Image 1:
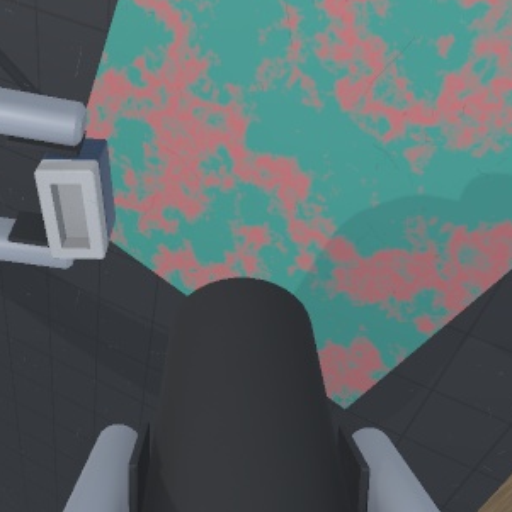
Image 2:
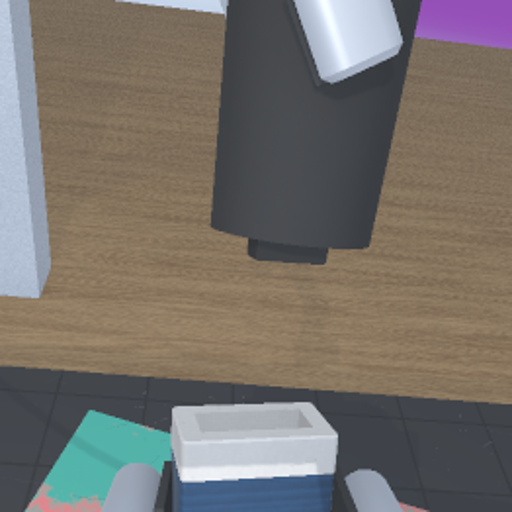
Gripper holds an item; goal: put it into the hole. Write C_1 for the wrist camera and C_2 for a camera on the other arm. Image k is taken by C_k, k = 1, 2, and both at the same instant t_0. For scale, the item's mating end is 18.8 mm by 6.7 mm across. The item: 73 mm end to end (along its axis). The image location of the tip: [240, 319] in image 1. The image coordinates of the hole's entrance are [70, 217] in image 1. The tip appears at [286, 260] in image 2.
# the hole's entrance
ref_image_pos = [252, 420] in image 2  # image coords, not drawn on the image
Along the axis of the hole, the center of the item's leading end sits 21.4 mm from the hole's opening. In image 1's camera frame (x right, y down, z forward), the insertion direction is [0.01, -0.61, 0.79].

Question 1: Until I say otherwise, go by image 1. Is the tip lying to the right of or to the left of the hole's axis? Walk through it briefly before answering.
Tip at [240, 319], hole at [70, 217]
Gap along the axis ≈ 21.4 mm
Pushed straight in, it lands at [238, 274]
Its miss has a component of 174.2 px to the right
Scale that way ≈ 3.47 px/mm
Offset = 174.2 / 3.47 = 50.2 mm
Answer: Right
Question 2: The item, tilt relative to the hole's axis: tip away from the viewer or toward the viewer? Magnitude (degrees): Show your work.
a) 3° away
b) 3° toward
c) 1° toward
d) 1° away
If it were straight, the item would be seen about 40° from end-on
It's seen about 43° from end-on
Its back end leans 43 - 40 = 3° away from the viewer, so its tip points toward the viewer
Answer: b
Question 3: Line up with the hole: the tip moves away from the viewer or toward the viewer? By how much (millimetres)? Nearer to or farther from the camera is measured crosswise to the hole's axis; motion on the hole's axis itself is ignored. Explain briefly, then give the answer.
Image 1: tip at [240, 319], hole at [70, 217]
Image 2: tip at [286, 260], hole at [252, 420]
Let g be the gap along the axis, d the offset away from image 1's camera, and s the offset to the right in image 1
s ≈ 50.2 mm
In image 1 it looks 6.6 mm out along the axis: 0.53 g + 0.81 d - 0.25 s = 6.6
In image 2 it looks 39.8 mm out along the axis: 0.92 g + 0.03 d + 0.4 s = 39.8
Solving: g = 21.1 mm, d = 9.8 mm
Answer: Toward, 9.8 mm
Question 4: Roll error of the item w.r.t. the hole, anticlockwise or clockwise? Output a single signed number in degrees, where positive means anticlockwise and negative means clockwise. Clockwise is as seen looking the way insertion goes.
6
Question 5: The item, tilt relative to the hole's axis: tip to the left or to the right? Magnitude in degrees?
0°
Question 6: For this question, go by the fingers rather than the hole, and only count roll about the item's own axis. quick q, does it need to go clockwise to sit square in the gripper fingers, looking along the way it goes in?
yes
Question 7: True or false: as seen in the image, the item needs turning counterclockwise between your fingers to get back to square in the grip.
False
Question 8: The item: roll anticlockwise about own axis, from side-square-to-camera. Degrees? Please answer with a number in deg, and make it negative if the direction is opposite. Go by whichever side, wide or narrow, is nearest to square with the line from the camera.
2
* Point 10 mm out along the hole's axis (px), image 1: [63, 236]
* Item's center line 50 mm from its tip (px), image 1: [244, 488]
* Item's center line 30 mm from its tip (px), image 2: [304, 135]
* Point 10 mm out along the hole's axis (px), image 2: [256, 368]
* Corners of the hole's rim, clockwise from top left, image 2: [193, 413], [299, 409], [313, 427], [200, 432]
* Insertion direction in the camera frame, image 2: [-0.05, 0.96, 0.27]
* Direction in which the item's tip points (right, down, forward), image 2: [-0.12, 0.96, 0.27]
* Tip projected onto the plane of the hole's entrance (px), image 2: [280, 342]
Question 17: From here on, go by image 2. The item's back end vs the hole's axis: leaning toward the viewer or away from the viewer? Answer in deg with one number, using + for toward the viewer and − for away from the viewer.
-1
